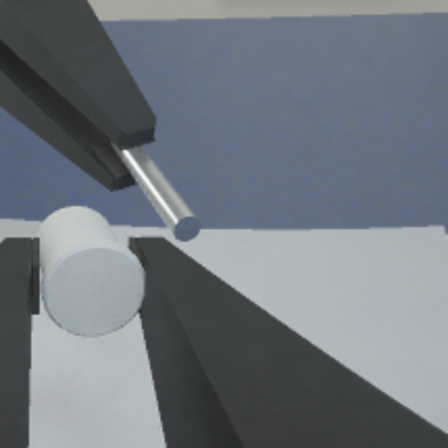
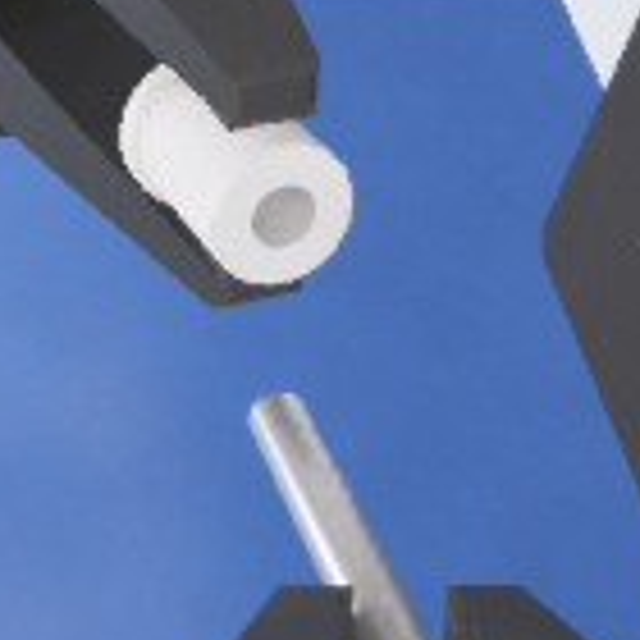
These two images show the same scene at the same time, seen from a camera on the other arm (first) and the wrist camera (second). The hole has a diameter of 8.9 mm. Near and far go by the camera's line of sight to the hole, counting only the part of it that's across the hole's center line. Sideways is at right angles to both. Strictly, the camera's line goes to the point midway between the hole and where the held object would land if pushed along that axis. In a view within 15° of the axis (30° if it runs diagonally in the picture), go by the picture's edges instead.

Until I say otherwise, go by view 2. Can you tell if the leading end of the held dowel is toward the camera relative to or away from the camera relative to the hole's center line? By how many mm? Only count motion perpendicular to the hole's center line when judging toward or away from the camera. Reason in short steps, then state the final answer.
View 2: tip at [277, 417], hole at [284, 217]
View 1: tip at [187, 229], hole at [74, 242]
Let g be the gap along the axis, d the offset away from view 2's camera, and s the offset to the right in view 2
s ≈ -17.6 mm
In view 2 it looks 18.9 mm out along the axis: 0.6 g + 0.8 d + 0.06 s = 18.9
In view 1 it looks -8.6 mm out along the axis: 0.39 g - 0.75 d - 0.53 s = -8.6
Solving: g = 0.8 mm, d = 24.3 mm
Answer: away, 24.3 mm
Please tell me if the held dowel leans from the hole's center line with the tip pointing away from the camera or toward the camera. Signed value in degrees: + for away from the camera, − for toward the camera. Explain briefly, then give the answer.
Tip at [277, 417]
30 mm back along its center line: [340, 542]
If it were straight, that would be at [380, 547]
The difference has a component of 27.3 px toward the camera
At about 5.61 px/mm, that's 27.3 / 5.61 = 4.9 mm
Its back end leans asin(4.9 / 30) = 9° that way, so its tip points away from the camera
Answer: 9
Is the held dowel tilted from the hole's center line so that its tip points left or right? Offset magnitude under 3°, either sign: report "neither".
right
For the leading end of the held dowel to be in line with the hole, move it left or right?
right
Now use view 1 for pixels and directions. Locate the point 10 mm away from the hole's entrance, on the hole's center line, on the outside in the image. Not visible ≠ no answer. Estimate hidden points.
[68, 228]
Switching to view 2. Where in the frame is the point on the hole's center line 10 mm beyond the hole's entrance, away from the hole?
[318, 253]
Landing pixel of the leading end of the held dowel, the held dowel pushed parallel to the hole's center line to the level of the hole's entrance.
[273, 413]
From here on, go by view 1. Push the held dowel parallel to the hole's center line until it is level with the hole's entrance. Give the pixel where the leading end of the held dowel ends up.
[188, 230]
